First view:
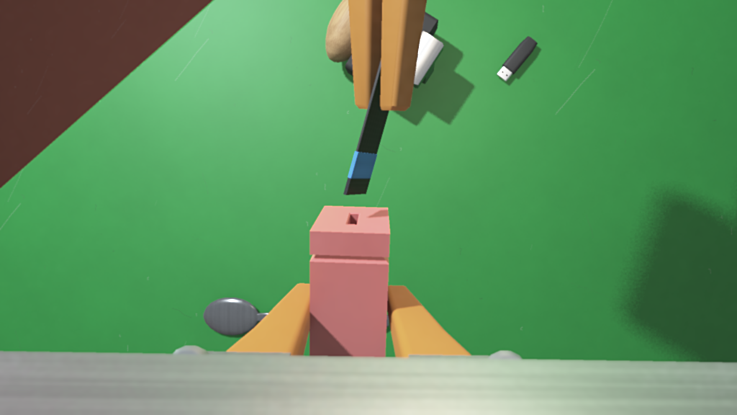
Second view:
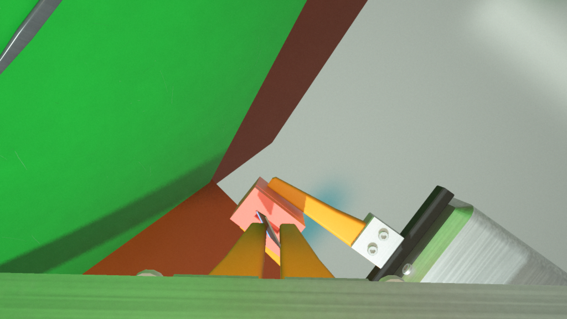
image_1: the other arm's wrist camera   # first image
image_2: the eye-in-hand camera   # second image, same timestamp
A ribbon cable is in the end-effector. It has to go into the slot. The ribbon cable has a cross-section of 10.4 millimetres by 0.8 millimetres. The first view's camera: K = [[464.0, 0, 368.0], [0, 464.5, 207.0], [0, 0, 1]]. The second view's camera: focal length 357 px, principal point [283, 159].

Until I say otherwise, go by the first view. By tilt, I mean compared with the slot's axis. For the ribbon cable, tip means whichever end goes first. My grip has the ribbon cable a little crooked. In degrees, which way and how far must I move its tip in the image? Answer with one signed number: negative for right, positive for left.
-14°

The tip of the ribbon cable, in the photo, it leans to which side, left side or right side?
left

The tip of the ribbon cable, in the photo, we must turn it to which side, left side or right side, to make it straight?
right

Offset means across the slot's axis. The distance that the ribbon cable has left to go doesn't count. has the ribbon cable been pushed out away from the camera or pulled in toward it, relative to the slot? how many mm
pushed out away from the camera, 3 mm
